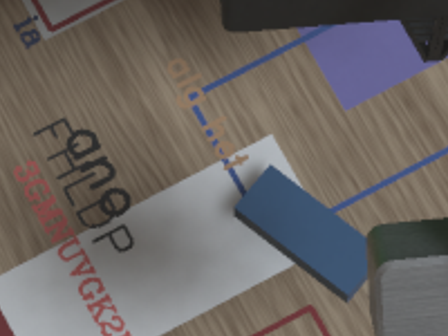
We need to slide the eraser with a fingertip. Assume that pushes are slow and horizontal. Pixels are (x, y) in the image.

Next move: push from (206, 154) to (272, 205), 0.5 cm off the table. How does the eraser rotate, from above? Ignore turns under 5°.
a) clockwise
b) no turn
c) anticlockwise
b

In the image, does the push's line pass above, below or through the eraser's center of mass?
Through it

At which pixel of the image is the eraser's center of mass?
(308, 233)

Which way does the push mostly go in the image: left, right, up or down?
right
